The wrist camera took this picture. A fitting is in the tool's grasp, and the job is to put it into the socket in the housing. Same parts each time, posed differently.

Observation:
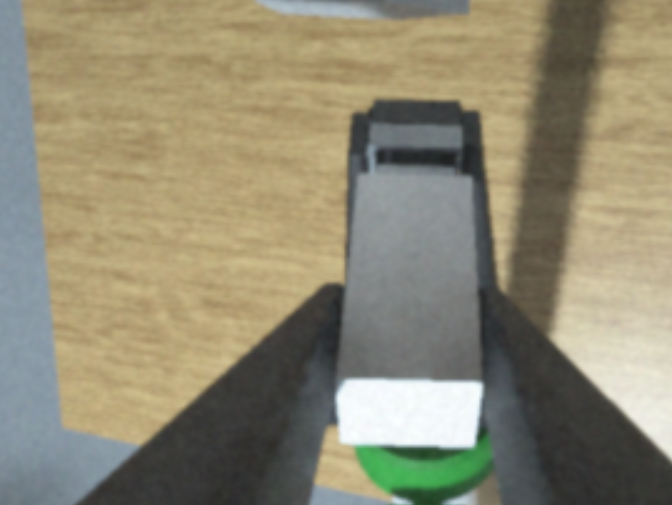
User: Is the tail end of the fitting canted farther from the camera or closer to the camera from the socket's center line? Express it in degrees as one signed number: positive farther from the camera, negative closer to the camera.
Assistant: 0
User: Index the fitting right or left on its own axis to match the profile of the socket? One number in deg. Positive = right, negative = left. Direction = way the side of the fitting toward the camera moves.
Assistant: 0
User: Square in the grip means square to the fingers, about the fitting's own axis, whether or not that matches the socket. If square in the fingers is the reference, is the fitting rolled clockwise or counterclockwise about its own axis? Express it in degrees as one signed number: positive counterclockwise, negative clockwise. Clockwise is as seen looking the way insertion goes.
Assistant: 0
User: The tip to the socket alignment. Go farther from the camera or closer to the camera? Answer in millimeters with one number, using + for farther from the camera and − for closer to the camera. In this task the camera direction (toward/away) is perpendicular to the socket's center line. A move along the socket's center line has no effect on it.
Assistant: 0
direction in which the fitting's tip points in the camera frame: [0.02, -0.73, 0.69]

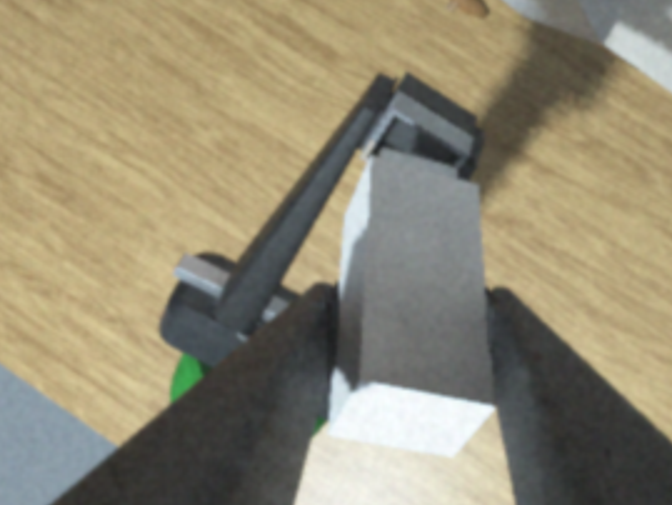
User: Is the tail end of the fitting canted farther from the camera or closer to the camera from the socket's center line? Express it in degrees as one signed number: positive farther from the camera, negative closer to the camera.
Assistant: +7
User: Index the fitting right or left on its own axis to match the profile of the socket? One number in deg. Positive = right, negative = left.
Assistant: +10
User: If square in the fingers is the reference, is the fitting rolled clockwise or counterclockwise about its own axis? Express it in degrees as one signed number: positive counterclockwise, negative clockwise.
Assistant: -19
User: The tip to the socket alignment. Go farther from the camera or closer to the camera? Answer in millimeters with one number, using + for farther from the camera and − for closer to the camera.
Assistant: +3
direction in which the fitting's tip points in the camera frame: [0.00, -0.78, 0.62]

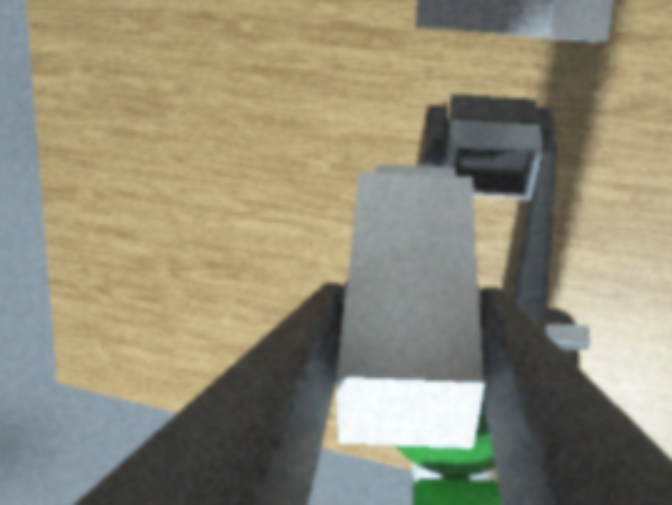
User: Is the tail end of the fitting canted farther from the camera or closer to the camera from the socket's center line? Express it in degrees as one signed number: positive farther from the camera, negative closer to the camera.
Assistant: -3
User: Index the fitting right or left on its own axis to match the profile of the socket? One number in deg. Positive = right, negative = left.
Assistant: +1
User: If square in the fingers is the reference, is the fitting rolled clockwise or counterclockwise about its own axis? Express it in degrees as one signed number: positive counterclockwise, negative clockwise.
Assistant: -1
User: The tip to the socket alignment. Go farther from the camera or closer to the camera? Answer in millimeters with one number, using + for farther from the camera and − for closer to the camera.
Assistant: +5
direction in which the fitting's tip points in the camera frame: [0.02, -0.73, 0.69]

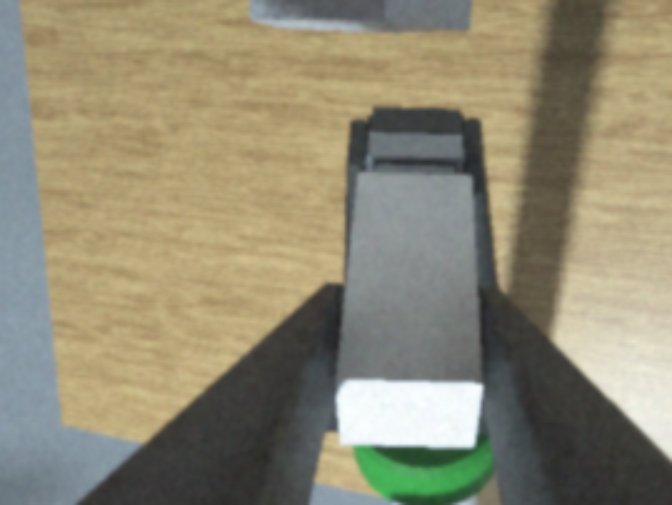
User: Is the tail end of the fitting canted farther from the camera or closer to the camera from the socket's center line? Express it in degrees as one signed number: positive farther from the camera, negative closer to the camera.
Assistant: 0
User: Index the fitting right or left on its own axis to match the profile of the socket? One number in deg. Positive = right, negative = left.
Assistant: 0
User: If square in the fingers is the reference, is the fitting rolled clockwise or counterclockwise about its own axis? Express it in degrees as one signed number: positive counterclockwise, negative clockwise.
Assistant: 0
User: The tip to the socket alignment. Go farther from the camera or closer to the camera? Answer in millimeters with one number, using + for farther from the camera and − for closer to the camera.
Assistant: 0
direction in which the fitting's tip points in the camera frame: [0.02, -0.73, 0.68]

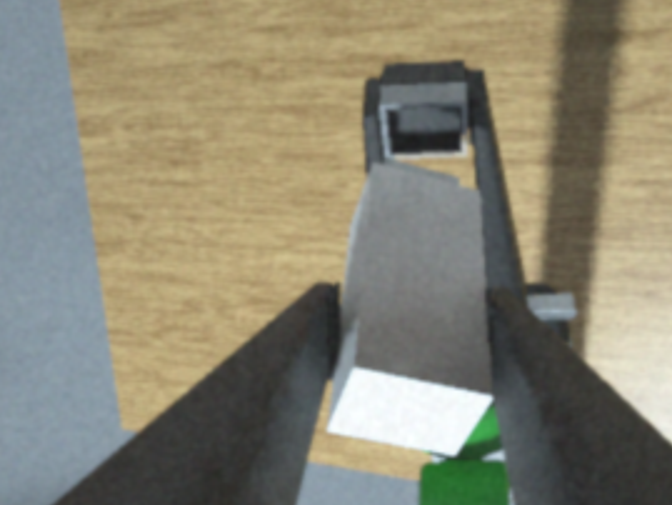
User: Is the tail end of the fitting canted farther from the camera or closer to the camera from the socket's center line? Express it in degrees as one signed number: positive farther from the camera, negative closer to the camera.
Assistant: 0
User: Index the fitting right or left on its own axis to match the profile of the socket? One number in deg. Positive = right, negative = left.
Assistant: -21
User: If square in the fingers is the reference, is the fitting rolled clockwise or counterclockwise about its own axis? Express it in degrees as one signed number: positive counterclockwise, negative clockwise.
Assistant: -16
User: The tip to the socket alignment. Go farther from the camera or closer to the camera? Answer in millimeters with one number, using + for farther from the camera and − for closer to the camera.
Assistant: +1
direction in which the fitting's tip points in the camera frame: [0.02, -0.73, 0.69]

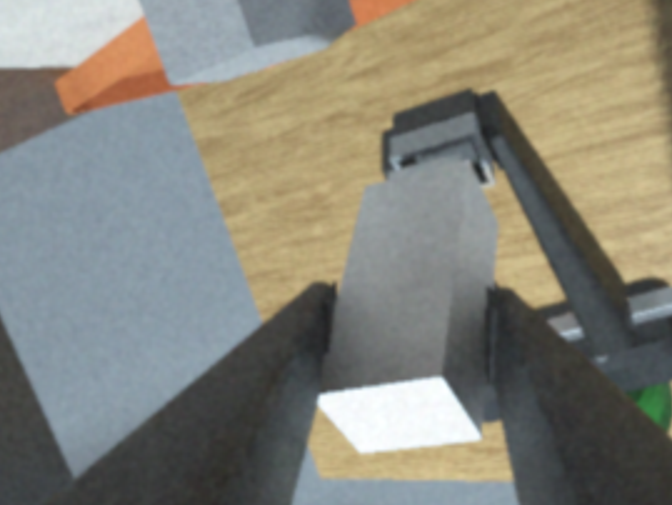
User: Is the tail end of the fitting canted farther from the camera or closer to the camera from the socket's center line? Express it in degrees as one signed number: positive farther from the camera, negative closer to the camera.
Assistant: +3
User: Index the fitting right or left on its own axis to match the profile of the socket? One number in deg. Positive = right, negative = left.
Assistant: +2
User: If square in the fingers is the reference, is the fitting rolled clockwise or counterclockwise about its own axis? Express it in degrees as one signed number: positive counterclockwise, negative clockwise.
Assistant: +25
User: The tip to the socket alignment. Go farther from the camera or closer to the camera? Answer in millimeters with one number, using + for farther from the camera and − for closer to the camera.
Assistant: +6
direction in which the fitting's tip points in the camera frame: [0.13, -0.75, 0.65]

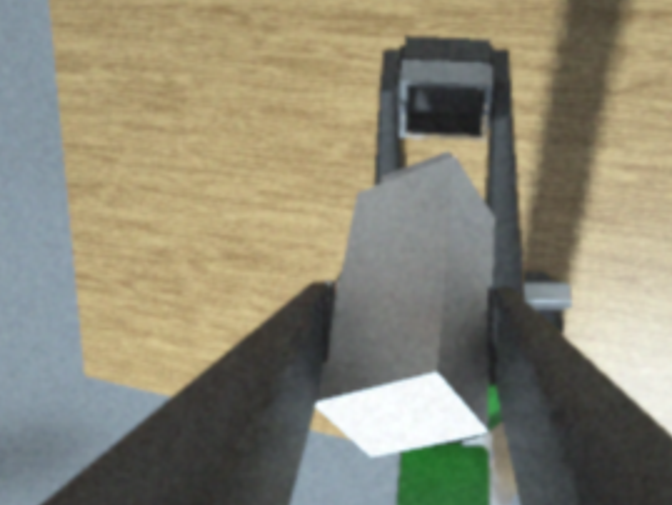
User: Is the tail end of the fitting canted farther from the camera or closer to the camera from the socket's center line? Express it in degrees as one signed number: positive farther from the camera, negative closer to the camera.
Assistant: 0
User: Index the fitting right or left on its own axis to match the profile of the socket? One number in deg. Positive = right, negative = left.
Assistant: +30
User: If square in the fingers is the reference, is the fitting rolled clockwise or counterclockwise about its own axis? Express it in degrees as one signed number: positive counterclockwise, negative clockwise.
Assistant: +30
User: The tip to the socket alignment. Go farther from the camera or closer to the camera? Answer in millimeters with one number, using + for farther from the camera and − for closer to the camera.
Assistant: -6
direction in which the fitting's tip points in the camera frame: [0.09, -0.75, 0.65]
